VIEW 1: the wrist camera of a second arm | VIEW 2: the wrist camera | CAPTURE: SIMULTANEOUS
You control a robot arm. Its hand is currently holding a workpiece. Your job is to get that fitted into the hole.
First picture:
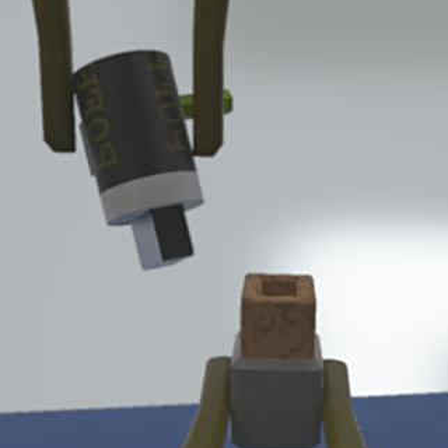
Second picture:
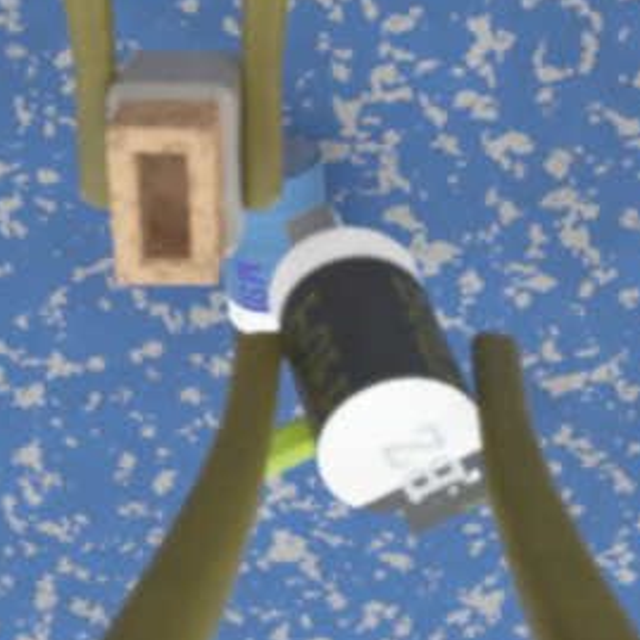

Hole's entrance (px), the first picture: [279, 285]
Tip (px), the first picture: [167, 263]
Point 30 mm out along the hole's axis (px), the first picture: [283, 101]
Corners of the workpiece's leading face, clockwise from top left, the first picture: [143, 271], [162, 261], [193, 255], [172, 265]
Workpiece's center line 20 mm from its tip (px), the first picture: [140, 148]
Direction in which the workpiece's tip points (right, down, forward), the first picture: [0.23, 0.97, 0.06]
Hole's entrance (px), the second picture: [163, 209]
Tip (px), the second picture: [328, 247]
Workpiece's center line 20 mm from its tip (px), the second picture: [370, 361]
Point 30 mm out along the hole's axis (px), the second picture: [125, 327]
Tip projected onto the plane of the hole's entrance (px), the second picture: [329, 238]
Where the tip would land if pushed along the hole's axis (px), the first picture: [168, 278]

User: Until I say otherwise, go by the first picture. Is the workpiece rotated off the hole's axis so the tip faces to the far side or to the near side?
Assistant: Near side

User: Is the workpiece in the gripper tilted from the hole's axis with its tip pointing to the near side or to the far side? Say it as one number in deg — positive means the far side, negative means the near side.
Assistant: -15.0

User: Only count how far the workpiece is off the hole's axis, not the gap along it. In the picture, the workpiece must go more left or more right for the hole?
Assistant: More right

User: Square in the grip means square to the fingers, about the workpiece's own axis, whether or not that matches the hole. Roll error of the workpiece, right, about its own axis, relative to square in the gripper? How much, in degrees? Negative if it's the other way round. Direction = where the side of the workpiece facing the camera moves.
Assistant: 23.4

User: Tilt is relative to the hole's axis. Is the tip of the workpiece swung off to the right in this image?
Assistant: Yes.

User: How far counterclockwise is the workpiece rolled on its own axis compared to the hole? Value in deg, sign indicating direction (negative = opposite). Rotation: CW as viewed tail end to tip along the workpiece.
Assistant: 25.2

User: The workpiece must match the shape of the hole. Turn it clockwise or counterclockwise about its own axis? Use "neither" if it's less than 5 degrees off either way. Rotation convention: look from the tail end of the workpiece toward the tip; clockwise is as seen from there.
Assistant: Clockwise

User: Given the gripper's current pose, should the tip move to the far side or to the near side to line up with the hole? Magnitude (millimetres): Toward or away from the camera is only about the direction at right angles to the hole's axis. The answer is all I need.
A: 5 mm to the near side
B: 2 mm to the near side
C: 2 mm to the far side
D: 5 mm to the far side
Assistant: A
